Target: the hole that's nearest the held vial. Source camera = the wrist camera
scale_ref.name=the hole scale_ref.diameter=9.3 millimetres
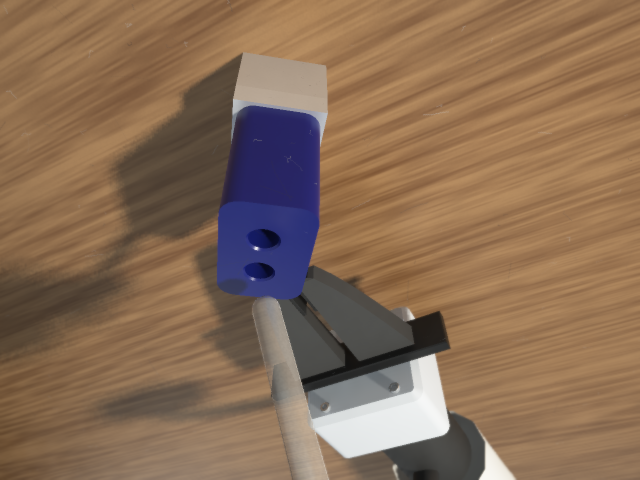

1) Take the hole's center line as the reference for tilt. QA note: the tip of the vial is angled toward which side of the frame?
Left

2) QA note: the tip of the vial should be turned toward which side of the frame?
Right

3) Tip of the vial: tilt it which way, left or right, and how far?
17° to the right

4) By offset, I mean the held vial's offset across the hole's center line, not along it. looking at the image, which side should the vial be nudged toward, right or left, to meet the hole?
left

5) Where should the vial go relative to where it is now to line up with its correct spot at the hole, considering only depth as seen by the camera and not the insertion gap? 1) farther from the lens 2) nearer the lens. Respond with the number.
1

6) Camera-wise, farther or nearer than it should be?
Nearer

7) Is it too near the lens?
Yes
